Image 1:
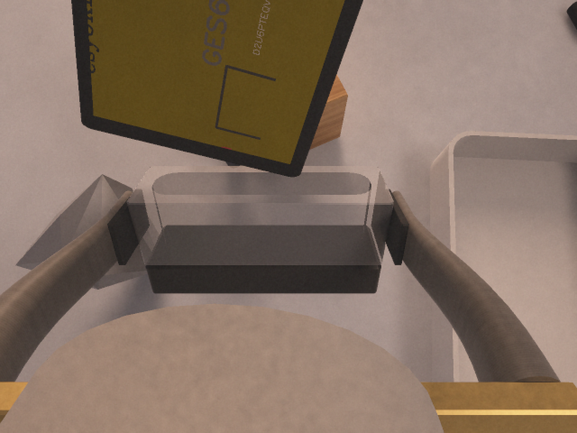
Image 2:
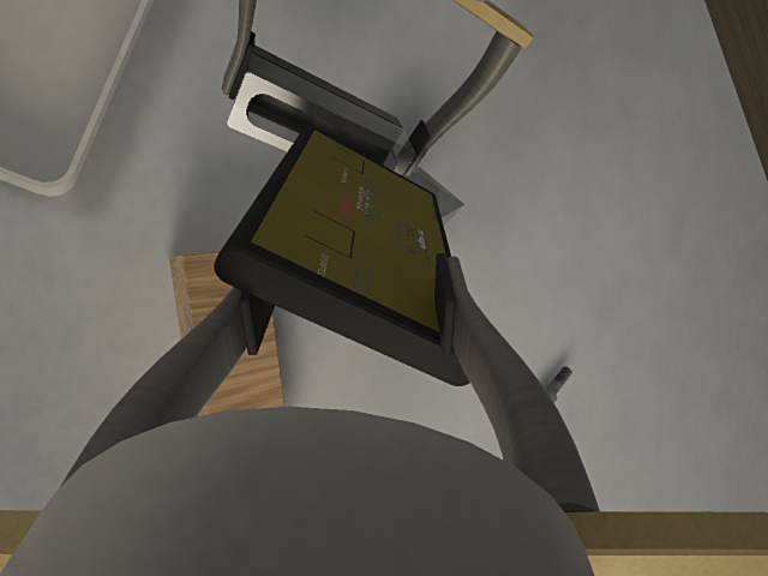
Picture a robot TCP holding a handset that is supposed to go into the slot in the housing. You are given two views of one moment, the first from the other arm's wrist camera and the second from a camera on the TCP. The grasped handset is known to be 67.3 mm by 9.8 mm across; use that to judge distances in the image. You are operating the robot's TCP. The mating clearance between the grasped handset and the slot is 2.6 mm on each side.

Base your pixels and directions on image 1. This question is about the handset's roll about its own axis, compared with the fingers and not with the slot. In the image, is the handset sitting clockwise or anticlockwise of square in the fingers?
clockwise
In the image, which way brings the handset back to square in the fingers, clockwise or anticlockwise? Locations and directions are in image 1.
anticlockwise
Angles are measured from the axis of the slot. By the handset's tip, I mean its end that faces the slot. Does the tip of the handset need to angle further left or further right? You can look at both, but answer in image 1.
Further right
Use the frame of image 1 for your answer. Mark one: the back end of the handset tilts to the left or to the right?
right
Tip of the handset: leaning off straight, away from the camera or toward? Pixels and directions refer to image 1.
Away
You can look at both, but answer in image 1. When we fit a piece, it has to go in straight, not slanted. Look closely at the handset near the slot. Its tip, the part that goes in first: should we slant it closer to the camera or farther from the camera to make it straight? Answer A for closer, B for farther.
A
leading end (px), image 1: (197, 147)
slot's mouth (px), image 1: (262, 183)
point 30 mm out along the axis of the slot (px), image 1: (258, 91)
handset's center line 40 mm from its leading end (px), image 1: (216, 8)
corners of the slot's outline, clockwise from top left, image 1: (160, 172), (366, 172), (374, 194), (147, 194)
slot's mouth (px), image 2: (326, 140)
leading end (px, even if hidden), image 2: (369, 169)
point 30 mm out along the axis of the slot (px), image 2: (334, 172)
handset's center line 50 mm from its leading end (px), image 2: (365, 209)
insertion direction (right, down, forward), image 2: [-0.19, -0.66, 0.73]
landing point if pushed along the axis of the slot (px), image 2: (365, 156)
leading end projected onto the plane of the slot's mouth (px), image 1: (202, 183)
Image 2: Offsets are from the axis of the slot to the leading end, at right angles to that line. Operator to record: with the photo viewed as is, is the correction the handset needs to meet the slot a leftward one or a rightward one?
Leftward
